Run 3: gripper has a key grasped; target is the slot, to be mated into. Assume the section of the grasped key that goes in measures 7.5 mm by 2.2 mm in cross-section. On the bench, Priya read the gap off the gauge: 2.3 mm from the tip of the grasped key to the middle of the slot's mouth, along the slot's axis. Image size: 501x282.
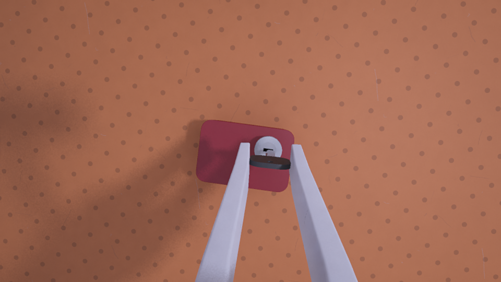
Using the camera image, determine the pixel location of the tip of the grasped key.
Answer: (269, 151)
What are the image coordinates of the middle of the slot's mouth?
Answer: (268, 150)
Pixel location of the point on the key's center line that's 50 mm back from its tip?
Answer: (269, 163)
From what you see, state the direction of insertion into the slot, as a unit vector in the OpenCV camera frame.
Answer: [0.04, -0.06, 1.00]
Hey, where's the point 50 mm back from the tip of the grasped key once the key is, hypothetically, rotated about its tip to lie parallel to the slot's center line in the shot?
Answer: (271, 158)
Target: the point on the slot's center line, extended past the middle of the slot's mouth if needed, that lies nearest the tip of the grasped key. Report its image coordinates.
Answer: (268, 150)
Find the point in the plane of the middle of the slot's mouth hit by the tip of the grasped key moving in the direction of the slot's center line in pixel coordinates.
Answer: (269, 151)
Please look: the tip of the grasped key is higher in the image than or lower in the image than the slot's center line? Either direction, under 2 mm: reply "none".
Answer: none
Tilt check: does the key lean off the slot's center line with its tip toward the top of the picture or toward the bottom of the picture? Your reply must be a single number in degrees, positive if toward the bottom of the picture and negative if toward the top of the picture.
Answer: -3
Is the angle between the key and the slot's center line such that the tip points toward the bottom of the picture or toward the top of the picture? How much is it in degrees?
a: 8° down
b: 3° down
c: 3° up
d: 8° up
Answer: c
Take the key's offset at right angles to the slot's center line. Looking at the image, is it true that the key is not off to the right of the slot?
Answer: No
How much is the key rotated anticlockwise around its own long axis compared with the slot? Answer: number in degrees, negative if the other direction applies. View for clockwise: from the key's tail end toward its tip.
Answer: 2
